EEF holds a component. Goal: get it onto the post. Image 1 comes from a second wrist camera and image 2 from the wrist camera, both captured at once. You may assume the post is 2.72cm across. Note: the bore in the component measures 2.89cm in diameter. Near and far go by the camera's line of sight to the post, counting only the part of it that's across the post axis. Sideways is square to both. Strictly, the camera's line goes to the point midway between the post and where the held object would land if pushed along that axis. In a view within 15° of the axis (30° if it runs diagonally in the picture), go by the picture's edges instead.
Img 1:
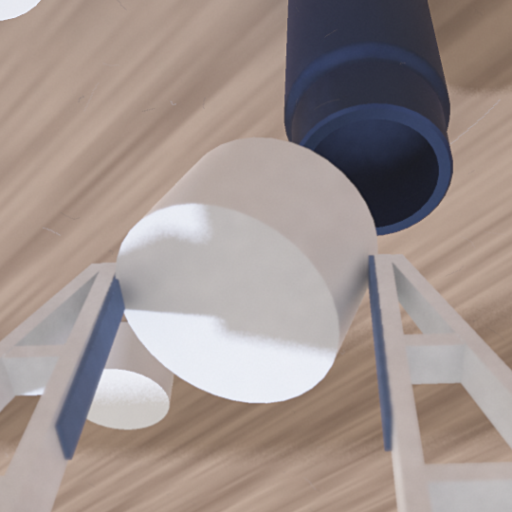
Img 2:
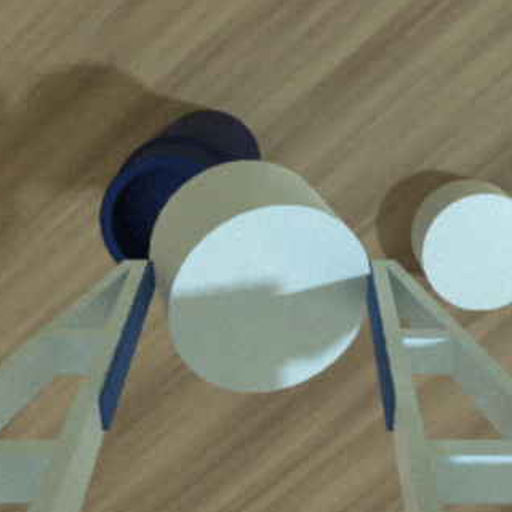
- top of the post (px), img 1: (372, 176)
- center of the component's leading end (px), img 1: (276, 235)
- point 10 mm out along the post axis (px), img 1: (375, 215)
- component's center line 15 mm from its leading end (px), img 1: (239, 288)
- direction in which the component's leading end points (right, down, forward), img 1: [0.30, -0.58, 0.75]
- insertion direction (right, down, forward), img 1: [-0.01, -0.73, 0.68]
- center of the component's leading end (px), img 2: (241, 246)
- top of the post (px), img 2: (167, 223)
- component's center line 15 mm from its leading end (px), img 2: (264, 285)
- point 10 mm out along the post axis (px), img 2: (158, 236)
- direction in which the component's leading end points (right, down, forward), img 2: [-0.31, -0.36, 0.88]
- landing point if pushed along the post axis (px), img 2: (246, 225)
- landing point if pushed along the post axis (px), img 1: (279, 177)
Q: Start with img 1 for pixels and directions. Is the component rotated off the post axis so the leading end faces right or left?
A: right
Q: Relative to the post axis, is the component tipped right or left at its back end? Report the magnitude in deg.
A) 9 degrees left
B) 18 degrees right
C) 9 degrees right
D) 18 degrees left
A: D
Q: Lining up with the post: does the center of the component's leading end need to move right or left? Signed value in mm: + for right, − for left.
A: 15.6
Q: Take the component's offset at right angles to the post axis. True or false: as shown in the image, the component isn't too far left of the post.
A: False
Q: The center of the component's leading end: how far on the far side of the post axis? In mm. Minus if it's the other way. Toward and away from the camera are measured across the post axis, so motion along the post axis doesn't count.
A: -0.4
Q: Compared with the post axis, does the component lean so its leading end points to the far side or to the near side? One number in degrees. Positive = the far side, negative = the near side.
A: 10
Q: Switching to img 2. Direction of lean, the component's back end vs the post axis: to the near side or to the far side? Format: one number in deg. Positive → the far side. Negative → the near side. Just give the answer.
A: 1
